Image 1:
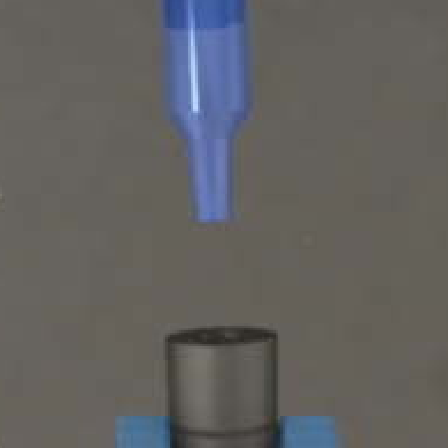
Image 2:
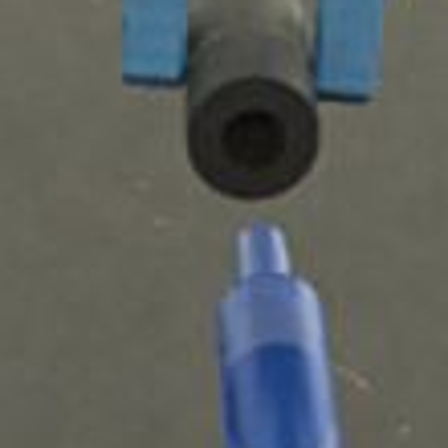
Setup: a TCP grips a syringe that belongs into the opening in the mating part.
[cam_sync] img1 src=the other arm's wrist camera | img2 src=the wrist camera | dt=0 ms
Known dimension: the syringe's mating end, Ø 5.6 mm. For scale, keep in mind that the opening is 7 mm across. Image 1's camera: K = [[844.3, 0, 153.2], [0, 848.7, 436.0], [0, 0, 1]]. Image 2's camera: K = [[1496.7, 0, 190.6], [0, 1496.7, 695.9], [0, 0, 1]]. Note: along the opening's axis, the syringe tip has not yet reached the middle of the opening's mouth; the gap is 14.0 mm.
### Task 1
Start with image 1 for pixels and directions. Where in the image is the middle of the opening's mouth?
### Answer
(220, 335)

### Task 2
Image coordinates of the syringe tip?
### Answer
(212, 220)

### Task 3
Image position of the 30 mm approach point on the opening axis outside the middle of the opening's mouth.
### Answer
(214, 79)

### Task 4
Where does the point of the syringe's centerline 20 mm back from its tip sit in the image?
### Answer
(205, 46)

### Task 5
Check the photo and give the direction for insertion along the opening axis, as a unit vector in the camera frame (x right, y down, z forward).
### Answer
[0.05, 0.96, 0.28]

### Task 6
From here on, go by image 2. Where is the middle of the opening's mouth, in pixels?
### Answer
(253, 140)

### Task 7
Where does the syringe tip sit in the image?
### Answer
(260, 243)

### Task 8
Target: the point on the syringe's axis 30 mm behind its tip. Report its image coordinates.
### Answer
(281, 436)

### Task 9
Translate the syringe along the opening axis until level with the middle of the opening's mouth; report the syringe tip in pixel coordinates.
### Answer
(254, 169)

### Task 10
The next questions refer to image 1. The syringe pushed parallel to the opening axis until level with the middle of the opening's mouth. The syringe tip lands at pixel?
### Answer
(215, 331)

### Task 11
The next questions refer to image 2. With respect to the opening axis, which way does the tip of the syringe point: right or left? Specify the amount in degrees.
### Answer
left, 0.8°

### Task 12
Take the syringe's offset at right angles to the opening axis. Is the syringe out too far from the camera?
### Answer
Yes

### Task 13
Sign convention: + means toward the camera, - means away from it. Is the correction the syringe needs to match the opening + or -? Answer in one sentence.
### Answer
The correction is +.
